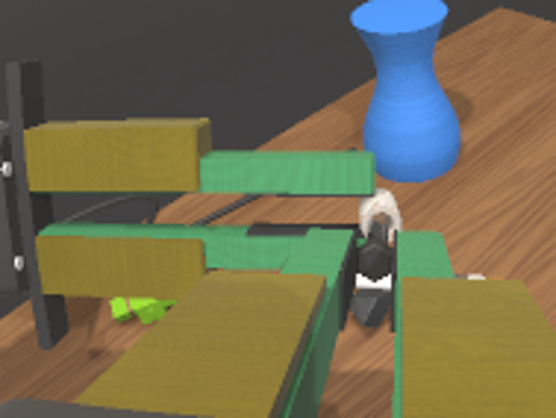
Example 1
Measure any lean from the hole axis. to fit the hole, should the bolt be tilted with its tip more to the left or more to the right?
left
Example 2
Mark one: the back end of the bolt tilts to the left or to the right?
left
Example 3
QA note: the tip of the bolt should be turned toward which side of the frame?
Left
